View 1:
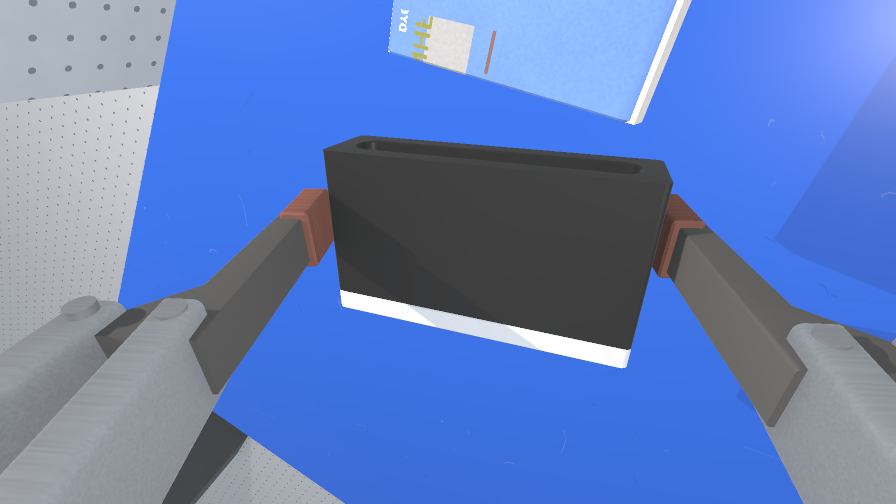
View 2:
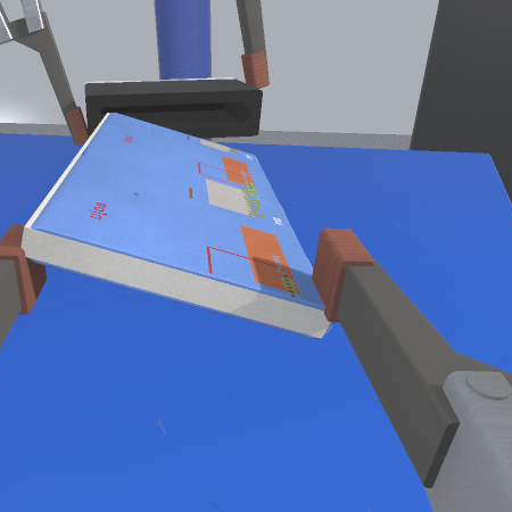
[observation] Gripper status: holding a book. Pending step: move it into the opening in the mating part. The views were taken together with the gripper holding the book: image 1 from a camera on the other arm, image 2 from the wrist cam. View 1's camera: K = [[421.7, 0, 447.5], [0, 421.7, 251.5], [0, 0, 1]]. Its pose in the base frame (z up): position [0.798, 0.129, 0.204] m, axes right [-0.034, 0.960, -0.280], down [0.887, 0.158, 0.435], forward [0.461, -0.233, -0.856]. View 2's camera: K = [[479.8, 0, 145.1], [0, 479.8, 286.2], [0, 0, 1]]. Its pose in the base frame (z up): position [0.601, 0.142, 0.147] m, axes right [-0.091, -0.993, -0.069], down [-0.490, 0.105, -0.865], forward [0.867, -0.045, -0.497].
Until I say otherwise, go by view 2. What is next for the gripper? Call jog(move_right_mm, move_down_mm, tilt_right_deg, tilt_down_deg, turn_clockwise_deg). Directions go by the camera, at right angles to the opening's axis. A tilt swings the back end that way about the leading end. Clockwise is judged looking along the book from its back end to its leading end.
jog(-0.3, -8.1, 11, 0, -16)
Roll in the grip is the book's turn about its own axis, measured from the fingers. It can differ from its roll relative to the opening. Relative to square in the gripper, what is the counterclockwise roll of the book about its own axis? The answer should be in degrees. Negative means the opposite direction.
-16
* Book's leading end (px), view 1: (498, 82)
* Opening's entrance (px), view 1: (486, 155)
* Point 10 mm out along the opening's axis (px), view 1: (489, 111)
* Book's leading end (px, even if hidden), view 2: (181, 143)
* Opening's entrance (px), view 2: (175, 116)
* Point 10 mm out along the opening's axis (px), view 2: (179, 121)
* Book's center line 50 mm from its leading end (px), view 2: (181, 178)
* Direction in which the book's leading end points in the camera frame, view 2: [0.07, -0.50, 0.86]
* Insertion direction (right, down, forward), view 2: [-0.12, -0.50, 0.86]
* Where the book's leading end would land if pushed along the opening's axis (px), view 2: (175, 135)
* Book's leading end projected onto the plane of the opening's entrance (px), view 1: (494, 147)
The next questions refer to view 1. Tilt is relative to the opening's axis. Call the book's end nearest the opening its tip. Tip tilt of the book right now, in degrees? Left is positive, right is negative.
+10°
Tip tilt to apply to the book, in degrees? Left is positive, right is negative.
-10°
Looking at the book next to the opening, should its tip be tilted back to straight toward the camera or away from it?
Its tip should be tilted back toward the camera.
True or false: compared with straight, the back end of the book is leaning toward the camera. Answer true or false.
true
